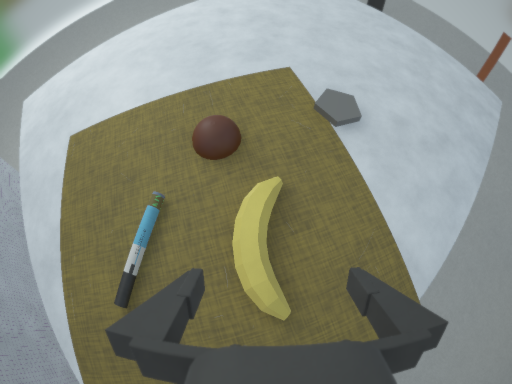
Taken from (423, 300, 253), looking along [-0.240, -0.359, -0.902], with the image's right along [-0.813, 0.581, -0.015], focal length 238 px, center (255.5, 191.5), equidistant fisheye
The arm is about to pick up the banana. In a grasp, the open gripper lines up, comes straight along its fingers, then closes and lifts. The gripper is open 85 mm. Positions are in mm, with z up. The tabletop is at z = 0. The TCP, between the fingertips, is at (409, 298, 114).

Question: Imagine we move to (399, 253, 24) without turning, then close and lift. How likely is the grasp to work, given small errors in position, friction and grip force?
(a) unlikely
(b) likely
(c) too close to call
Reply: c
